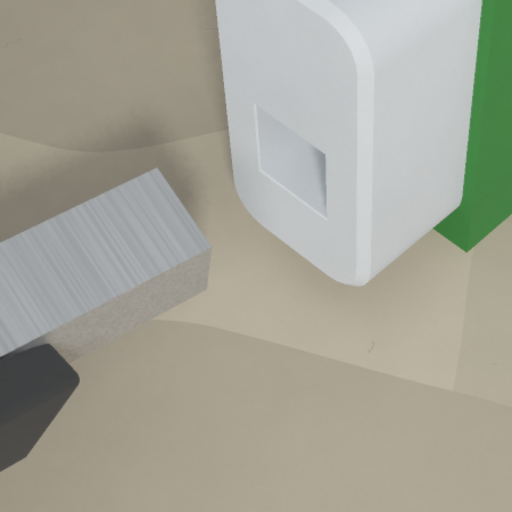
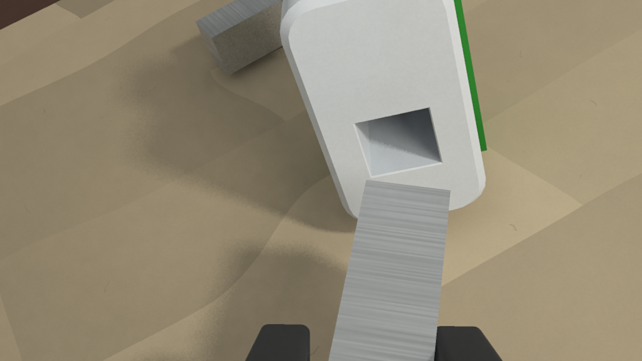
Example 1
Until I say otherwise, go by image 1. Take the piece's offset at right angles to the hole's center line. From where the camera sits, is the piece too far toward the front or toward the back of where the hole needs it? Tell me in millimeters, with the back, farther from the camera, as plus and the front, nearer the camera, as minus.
-3 mm
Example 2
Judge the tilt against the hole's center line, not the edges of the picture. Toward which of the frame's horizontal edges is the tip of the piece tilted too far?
Toward the bottom edge
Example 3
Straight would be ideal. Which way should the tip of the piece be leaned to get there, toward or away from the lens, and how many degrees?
Away from the lens, 6.8°
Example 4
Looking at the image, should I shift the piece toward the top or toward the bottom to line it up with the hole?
Shift it toward the bottom of the image.
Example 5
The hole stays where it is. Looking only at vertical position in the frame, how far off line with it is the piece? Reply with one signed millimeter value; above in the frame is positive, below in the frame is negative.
+2 mm
